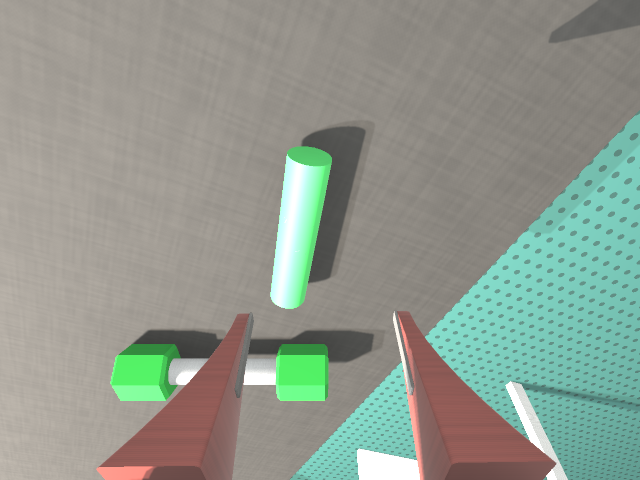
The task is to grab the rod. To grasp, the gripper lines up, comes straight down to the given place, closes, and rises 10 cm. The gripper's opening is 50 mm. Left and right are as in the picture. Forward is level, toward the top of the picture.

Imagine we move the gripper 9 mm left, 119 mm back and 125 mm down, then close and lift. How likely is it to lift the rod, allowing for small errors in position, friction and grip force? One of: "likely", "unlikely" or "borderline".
unlikely

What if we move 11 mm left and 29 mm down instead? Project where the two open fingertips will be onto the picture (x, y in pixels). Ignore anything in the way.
(237, 264) and (355, 262)

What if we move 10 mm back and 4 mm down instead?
(257, 326) and (388, 324)

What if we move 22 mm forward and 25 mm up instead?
(230, 335) and (419, 332)

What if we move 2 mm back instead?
(254, 321) and (392, 318)
